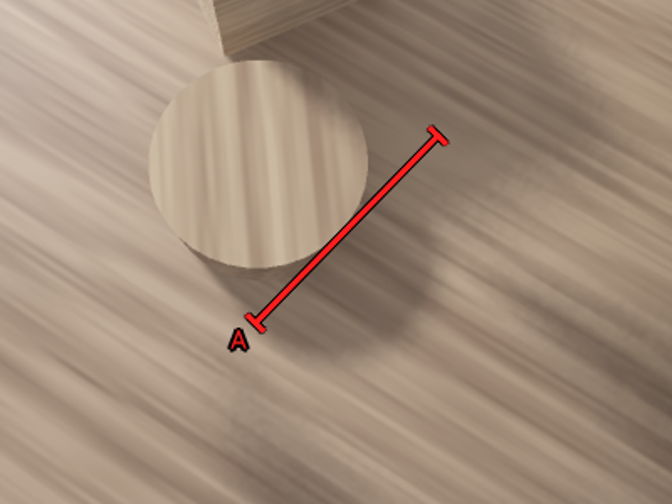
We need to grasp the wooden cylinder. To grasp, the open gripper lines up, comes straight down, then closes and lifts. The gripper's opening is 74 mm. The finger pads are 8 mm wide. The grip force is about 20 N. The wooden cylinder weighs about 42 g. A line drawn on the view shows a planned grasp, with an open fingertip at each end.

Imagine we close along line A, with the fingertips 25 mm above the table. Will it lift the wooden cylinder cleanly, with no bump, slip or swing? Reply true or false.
false
